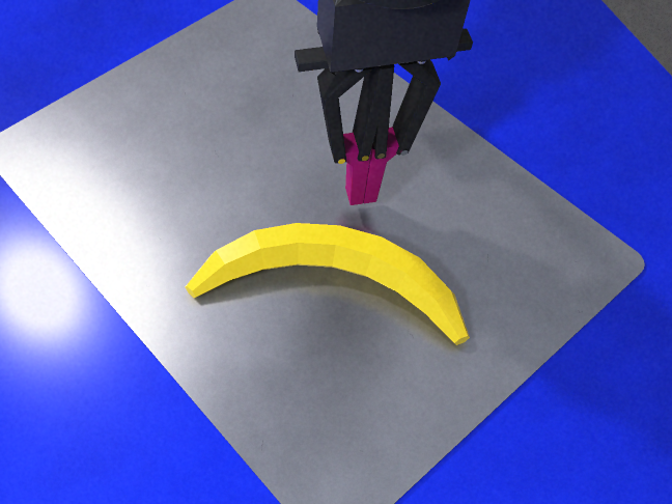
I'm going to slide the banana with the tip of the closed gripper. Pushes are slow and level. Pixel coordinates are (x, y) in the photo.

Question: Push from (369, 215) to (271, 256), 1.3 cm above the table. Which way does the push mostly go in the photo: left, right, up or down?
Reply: left

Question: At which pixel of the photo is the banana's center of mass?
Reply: (333, 262)

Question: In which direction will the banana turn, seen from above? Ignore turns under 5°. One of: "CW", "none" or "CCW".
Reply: CCW
